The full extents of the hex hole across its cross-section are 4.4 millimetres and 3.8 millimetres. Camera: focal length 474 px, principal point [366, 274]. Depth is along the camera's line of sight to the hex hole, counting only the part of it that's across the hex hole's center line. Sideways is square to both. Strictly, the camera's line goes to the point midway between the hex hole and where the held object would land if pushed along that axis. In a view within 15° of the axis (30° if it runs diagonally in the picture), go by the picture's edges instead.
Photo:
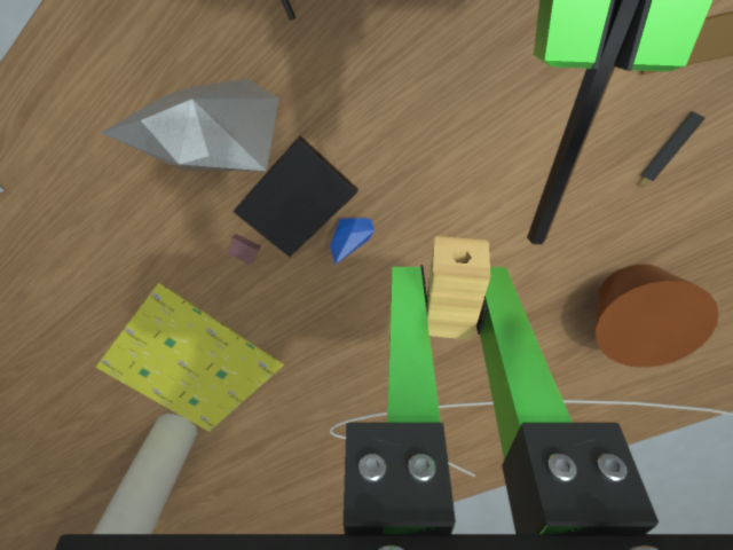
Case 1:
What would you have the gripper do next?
Swing the held driver bit's back end 2° away from the viewer, pivoting on its tip. Move the held driver bit 13.8 mm to the left and 10.6 mm toward the viewer. Then slide it straight in.
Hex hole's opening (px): [461, 256]
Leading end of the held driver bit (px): [536, 239]
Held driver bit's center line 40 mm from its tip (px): [604, 58]
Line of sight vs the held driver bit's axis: 46°
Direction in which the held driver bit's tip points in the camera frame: [0.02, 0.62, 0.78]
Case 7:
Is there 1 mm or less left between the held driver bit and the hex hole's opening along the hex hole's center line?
Yes
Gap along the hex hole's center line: 0.2 mm
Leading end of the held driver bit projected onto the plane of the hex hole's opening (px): [535, 239]
